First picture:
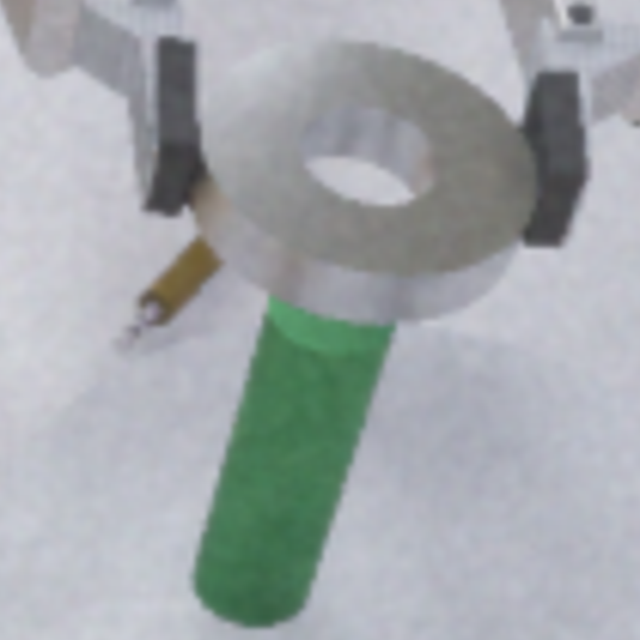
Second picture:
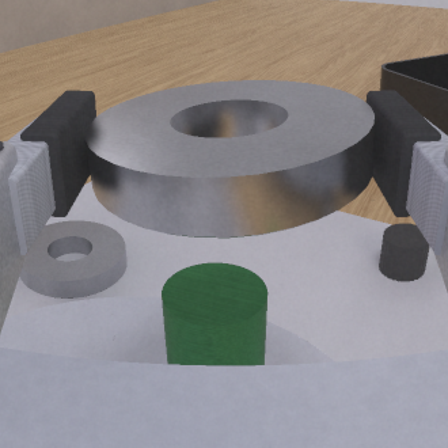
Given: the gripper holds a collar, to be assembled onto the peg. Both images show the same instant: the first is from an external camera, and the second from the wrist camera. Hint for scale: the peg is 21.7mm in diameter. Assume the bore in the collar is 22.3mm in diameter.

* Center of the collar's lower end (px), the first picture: [349, 205]
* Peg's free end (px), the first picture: [333, 309]
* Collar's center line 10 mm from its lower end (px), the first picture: [369, 156]
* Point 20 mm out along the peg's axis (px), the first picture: [361, 214]
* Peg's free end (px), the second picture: [214, 292]
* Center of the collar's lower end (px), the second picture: [232, 166]
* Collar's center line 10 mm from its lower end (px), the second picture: [229, 118]
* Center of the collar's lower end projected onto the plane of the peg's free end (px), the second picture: [232, 276]
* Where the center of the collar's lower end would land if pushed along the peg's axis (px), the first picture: [312, 331]

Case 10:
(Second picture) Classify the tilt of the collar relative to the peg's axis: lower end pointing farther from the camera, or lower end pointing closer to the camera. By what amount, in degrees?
Closer, 1°

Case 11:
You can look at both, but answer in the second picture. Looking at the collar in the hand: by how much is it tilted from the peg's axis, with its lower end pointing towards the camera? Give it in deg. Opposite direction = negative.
1

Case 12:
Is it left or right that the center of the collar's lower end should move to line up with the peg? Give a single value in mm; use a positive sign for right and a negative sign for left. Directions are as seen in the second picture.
-3.7

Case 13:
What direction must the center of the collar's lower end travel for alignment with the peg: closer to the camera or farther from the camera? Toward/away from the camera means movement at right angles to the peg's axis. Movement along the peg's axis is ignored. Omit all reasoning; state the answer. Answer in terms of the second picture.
Closer

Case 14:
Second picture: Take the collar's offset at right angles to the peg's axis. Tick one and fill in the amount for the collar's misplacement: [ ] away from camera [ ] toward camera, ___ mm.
Away from camera, 5.7 mm

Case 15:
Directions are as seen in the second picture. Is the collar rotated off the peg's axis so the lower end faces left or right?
Right

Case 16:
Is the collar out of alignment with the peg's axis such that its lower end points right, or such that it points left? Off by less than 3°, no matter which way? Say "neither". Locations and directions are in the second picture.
Right

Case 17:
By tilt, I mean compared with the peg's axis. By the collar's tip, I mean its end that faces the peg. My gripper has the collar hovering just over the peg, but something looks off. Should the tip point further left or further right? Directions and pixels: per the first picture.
Further right.

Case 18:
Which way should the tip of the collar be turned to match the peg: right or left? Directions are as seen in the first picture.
Right

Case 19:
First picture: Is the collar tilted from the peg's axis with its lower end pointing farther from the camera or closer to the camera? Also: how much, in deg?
0°

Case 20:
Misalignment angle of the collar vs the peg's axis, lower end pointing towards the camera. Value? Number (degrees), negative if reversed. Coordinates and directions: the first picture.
0
